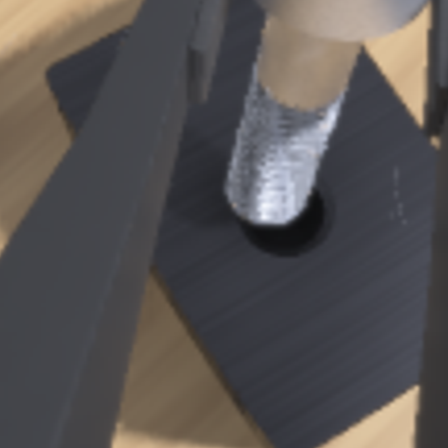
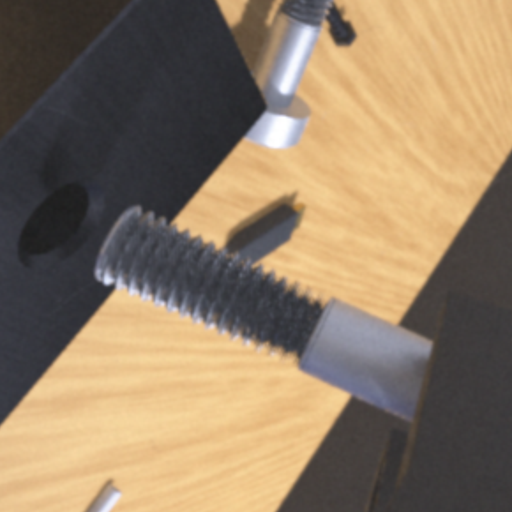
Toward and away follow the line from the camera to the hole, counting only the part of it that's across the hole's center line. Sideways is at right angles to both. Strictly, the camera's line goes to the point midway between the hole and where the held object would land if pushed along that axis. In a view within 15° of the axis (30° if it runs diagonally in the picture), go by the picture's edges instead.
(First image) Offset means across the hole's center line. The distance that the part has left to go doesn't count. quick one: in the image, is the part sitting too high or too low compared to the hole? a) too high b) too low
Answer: a
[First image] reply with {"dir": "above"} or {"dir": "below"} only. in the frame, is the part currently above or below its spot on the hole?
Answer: {"dir": "above"}
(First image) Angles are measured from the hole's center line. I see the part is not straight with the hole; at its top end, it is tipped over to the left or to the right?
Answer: It is tipped to the right.
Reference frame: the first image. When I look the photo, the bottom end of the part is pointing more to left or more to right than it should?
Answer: left
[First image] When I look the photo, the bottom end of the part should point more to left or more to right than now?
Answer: right
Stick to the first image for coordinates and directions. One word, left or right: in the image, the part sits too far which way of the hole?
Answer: left
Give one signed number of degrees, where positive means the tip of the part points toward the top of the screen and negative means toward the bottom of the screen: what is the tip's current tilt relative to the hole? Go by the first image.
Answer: -18
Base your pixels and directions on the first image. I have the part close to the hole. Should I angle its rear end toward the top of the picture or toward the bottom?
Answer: Bottom
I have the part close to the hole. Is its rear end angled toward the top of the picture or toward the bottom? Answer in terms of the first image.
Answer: Top
